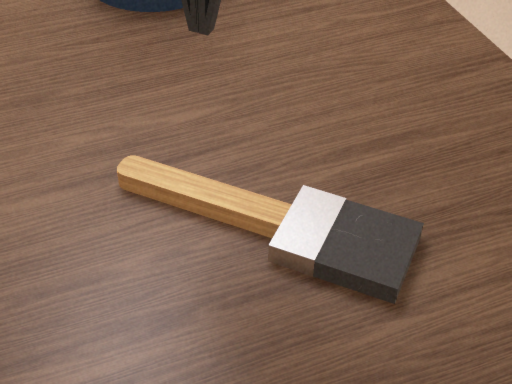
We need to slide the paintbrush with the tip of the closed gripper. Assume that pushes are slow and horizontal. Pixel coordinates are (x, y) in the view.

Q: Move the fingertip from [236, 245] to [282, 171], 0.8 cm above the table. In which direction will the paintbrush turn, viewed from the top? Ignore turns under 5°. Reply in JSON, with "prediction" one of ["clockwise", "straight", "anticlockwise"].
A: {"prediction": "clockwise"}
